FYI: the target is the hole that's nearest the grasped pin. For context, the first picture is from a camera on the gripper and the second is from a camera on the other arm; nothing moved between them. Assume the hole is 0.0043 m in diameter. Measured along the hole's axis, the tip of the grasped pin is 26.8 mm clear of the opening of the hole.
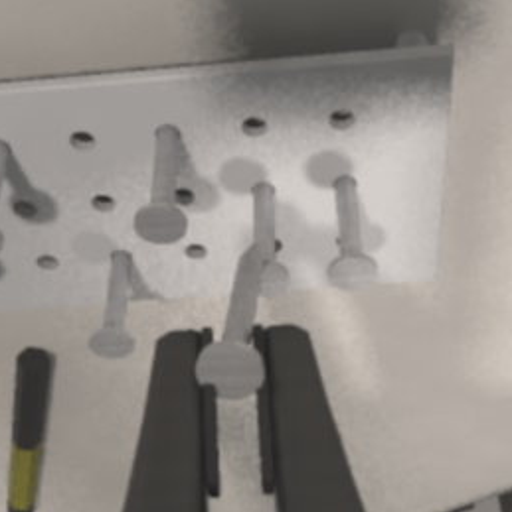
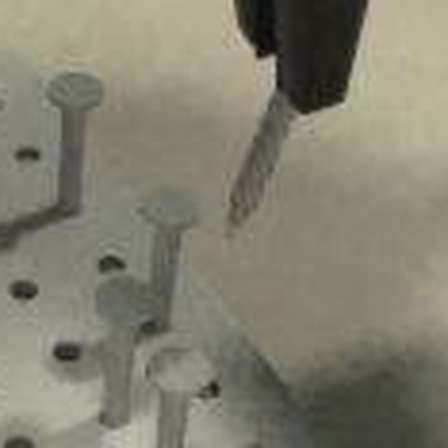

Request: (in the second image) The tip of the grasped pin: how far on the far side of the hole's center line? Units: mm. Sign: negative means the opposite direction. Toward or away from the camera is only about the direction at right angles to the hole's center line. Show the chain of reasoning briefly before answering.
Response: The second image: tip at (228, 237), hole at (205, 388)
The first image: tip at (254, 244), hole at (254, 127)
Let g be the gap along the axis, d the offset away from the second image's camera, and s the offset to the right in the second image
s ≈ 0.0 mm
In the second image it looks 19.7 mm out along the axis: 0.73 g + 0.68 d = 19.7
In the first image it looks 17.1 mm out along the axis: 0.64 g - 0.37 d - 0.67 s = 17.1
Solving: g = 26.8 mm, d = 0.2 mm
=> 0.2
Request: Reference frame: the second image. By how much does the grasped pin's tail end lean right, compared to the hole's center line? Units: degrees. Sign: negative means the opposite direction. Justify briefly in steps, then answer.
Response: Tip at (228, 237)
10 mm back along its center line: (257, 168)
If it were straight, that would be at (238, 174)
The difference has a component of 18.0 px right
At about 7.93 px/mm, that's 18.0 / 7.93 = 2.3 mm
Its tail end leans asin(2.3 / 10) = 13° that way, so its tip points left
=> 13
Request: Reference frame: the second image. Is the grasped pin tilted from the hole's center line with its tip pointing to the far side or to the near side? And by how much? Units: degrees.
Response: 14 deg to the near side
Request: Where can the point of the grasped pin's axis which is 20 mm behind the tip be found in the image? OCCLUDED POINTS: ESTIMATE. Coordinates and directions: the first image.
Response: (240, 316)
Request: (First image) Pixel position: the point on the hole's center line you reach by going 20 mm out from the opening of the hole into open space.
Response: (254, 212)
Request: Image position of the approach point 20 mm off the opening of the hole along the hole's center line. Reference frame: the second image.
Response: (222, 278)
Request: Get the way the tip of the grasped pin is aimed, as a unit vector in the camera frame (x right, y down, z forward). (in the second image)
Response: [-0.30, 0.73, 0.62]
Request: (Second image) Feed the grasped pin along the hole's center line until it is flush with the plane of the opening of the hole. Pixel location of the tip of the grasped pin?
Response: (205, 388)
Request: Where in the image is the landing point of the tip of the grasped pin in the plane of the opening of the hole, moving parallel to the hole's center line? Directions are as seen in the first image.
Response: (254, 127)
